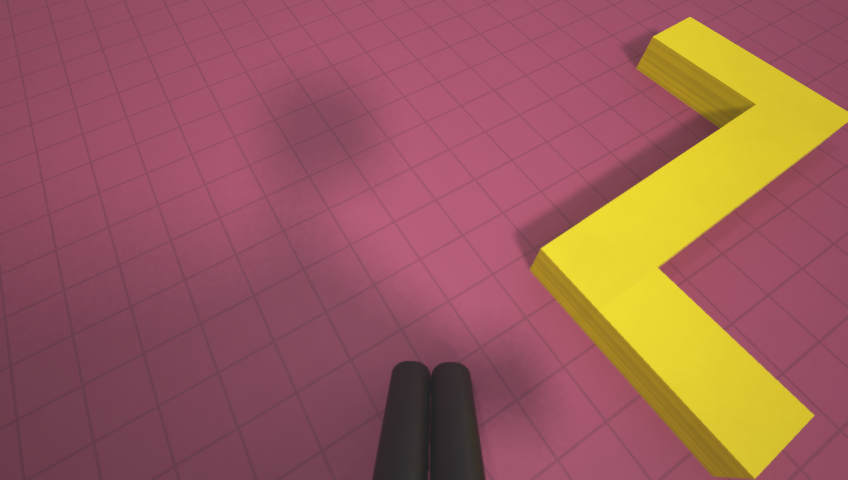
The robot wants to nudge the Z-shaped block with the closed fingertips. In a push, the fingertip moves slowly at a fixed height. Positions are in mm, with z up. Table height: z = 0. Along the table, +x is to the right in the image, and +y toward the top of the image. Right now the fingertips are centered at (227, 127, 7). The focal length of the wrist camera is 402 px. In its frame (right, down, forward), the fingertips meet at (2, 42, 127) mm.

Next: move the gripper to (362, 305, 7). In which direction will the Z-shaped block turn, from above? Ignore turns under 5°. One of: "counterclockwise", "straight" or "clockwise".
clockwise

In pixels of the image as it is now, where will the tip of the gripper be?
(687, 22)

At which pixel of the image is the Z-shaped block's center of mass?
(698, 190)

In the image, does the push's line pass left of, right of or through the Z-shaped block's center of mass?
Left of it

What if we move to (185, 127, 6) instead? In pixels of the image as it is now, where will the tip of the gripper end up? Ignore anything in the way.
(299, 373)

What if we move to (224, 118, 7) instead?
(421, 405)
